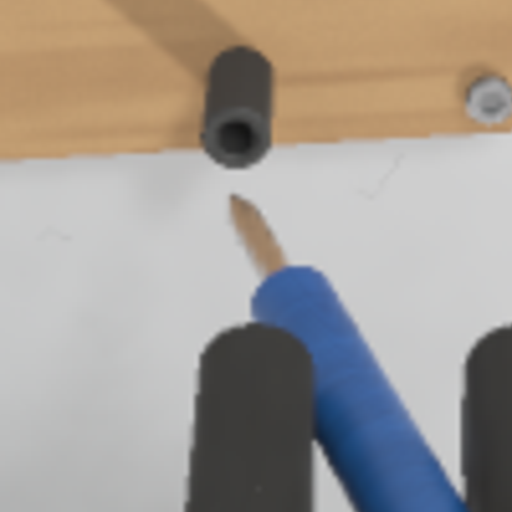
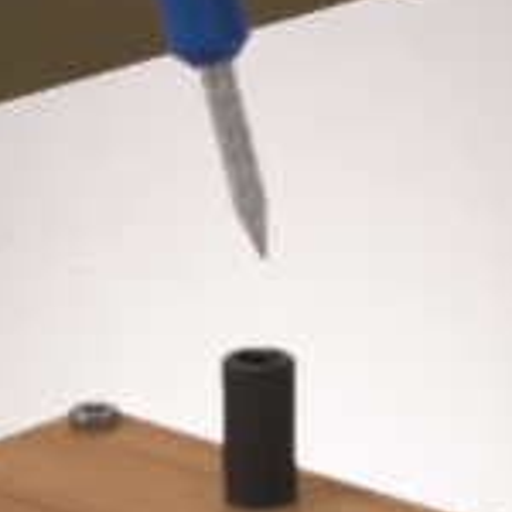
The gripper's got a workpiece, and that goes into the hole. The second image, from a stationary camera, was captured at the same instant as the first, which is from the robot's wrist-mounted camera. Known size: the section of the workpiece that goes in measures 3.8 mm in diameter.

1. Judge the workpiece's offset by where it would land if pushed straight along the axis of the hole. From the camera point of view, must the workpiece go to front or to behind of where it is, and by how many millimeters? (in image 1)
To front, 1.1 mm
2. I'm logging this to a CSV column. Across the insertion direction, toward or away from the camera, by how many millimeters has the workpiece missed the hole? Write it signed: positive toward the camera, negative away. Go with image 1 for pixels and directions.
-1.1
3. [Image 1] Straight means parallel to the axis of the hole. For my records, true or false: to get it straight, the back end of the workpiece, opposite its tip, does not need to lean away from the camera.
False
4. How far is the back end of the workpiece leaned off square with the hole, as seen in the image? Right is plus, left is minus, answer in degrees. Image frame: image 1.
17°
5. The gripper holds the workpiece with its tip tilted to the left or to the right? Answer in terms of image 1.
The tip is tilted to the left.
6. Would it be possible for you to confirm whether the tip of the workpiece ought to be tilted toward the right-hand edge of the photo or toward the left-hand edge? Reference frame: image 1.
It ought to be tilted toward the right-hand edge.
